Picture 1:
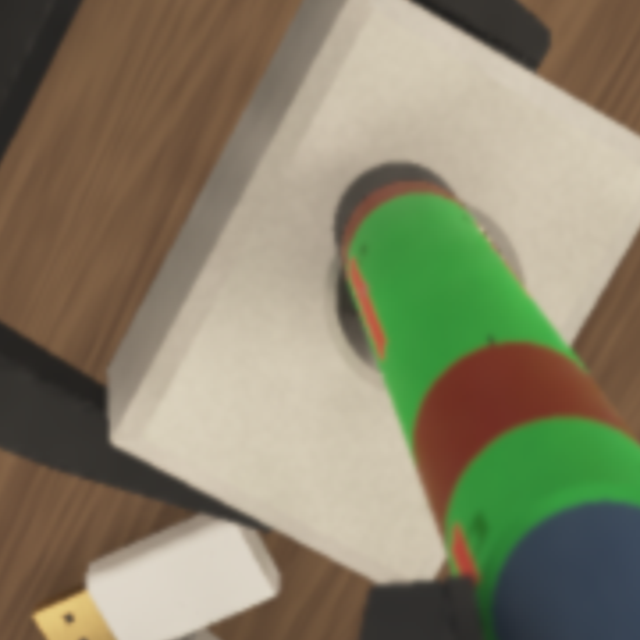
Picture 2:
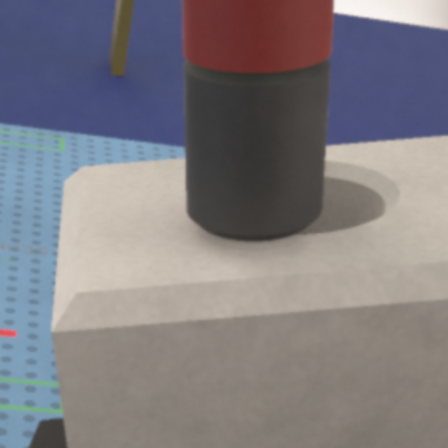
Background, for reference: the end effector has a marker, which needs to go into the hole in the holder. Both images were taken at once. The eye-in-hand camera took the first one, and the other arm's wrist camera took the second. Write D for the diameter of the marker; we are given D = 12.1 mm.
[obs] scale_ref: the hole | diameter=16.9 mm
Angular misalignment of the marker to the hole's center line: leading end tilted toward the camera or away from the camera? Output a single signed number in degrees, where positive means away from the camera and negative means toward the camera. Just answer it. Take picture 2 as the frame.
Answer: 1
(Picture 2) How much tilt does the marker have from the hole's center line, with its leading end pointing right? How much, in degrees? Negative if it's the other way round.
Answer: -2
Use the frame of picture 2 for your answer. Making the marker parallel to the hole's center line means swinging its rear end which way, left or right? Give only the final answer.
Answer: left
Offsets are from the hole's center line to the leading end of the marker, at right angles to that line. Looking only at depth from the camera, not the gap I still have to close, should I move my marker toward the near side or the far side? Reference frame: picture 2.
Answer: Toward the far side.
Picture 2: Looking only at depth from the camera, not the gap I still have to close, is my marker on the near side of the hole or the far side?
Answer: It's on the near side.
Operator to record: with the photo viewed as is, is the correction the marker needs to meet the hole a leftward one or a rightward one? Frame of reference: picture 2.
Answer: Rightward
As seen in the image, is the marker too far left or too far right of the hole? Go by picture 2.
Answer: Too far left
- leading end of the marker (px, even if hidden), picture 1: (396, 225)
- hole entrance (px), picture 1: (424, 298)
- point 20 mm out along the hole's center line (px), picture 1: (454, 334)
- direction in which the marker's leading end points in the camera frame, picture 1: [-0.03, -0.36, 0.93]
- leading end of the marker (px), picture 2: (253, 218)
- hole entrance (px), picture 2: (295, 194)
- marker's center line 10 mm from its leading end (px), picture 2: (255, 106)
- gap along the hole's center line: 0.4 mm
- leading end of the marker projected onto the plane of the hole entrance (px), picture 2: (253, 221)
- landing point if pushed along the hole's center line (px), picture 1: (396, 225)
